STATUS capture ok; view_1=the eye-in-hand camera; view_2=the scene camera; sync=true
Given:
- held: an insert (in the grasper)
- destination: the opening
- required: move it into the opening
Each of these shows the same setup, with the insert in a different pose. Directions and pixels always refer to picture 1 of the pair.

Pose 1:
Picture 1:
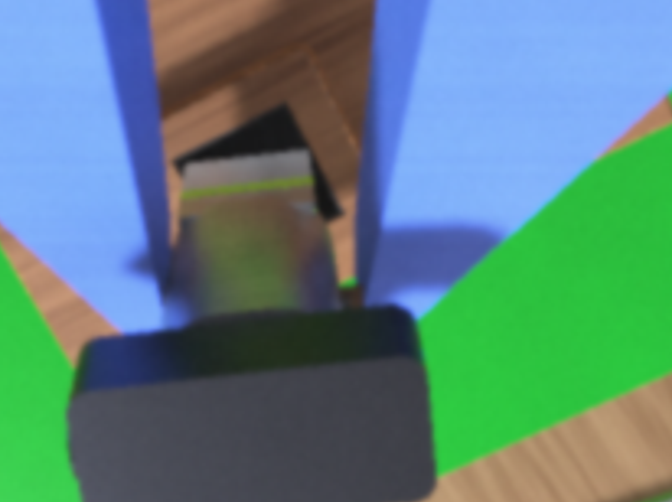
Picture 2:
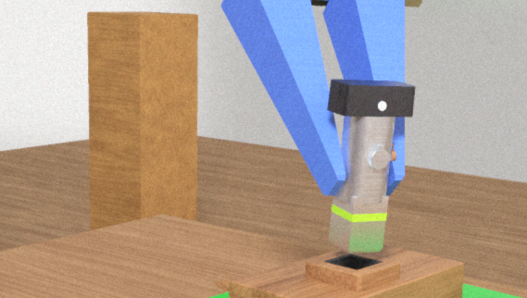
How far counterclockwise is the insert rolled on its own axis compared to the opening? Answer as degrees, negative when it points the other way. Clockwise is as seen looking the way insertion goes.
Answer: -21
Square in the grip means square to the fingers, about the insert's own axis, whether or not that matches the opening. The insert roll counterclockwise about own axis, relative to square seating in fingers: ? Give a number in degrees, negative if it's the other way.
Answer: 7
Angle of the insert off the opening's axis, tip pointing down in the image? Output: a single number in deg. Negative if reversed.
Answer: -3
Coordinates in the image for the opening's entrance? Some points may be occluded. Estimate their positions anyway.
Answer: (258, 187)
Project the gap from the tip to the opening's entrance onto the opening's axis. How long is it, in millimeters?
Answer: 7 mm

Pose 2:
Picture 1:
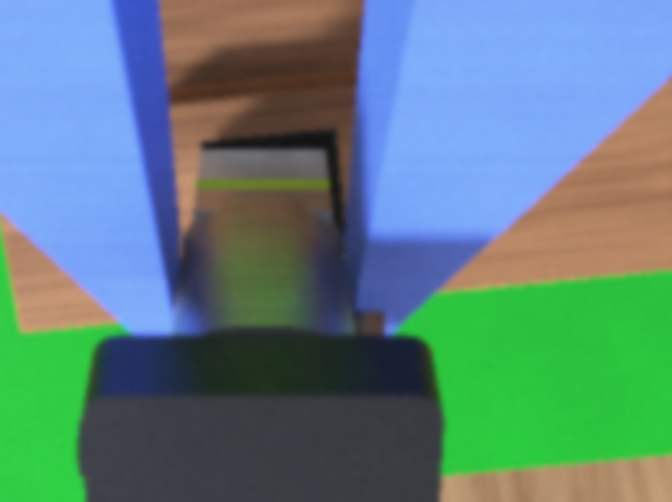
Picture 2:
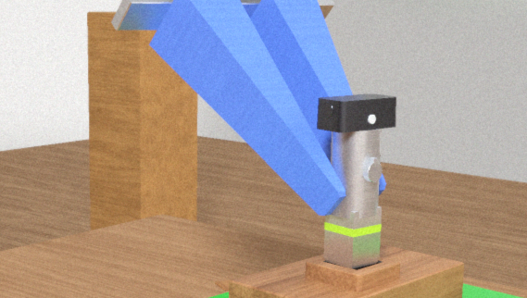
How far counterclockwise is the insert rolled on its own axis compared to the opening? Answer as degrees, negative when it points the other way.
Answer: -6
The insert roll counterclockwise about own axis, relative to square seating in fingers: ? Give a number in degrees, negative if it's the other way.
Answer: 0
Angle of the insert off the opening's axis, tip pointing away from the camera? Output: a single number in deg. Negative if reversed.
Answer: 0
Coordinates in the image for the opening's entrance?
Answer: (275, 198)
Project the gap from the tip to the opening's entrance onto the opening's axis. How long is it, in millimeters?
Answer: 0 mm
